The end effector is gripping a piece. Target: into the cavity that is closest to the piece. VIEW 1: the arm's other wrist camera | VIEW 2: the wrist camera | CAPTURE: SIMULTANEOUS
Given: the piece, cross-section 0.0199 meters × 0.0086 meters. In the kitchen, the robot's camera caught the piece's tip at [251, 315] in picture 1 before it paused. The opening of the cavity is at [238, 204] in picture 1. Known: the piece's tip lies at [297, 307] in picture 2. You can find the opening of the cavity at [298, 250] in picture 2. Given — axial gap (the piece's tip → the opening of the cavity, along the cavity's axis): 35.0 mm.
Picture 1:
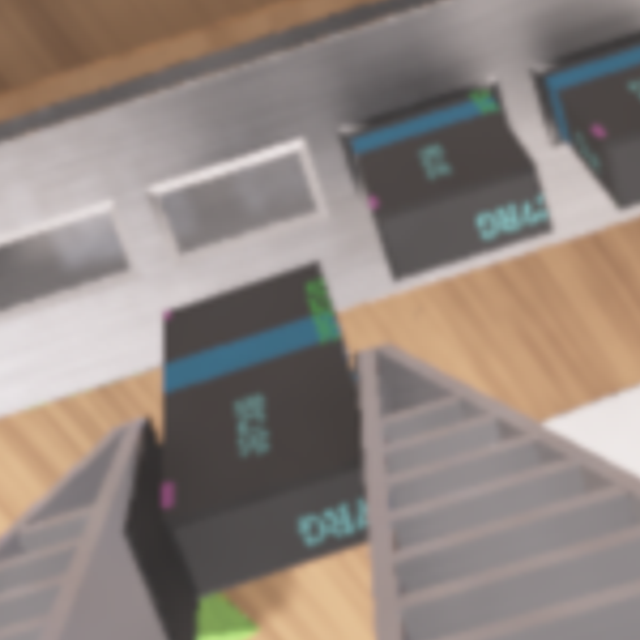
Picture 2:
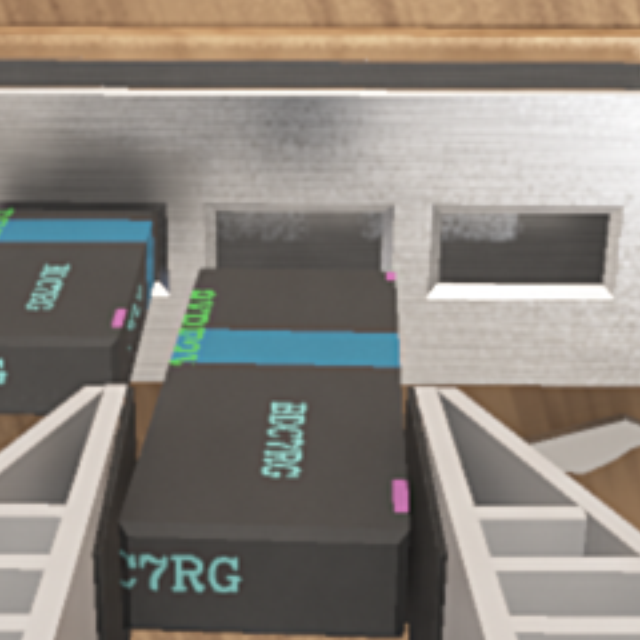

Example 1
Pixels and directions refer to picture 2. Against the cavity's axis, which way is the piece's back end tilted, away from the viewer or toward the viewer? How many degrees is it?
Toward, 1 degree
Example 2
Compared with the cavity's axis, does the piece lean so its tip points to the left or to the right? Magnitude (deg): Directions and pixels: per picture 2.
Right, 2 degrees
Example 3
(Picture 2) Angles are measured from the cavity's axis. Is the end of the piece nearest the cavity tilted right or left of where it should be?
right
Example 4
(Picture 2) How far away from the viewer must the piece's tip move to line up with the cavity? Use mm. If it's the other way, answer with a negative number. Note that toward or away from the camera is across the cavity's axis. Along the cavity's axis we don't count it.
5.0
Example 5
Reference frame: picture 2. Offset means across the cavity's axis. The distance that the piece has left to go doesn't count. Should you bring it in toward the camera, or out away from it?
Out away from it
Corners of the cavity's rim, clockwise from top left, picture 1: [156, 195], [298, 150], [318, 213], [179, 257]
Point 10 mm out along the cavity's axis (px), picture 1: [237, 223]
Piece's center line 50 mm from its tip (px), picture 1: [276, 484]
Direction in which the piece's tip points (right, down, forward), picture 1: [-0.12, -0.41, 0.91]
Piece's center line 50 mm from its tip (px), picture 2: [270, 520]
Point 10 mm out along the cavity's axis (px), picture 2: [298, 276]
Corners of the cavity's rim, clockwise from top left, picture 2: [214, 213], [383, 214], [381, 287], [215, 286]
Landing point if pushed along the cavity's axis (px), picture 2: [298, 211]
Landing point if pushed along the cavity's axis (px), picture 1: [250, 237]
